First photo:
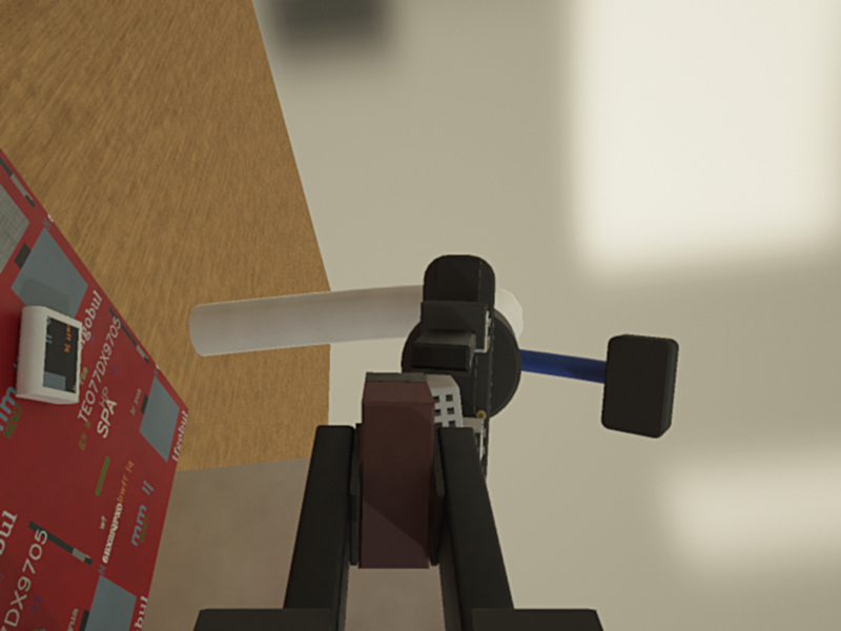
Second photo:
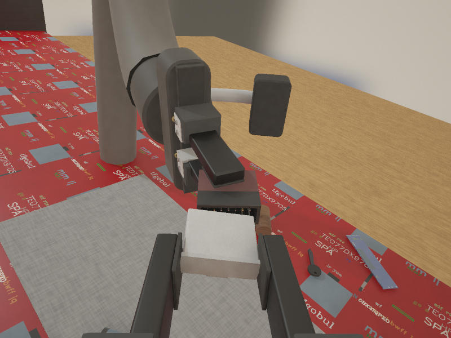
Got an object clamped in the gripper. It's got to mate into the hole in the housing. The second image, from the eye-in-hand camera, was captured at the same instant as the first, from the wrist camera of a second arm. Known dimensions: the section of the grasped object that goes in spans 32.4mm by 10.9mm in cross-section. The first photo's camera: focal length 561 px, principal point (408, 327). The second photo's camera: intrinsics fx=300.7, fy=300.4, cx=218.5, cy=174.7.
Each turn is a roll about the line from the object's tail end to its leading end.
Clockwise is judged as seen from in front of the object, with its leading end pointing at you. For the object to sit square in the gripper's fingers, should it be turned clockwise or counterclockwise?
Clockwise
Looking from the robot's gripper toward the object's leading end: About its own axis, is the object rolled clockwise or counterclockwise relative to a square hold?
Clockwise
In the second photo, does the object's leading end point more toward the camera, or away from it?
Away
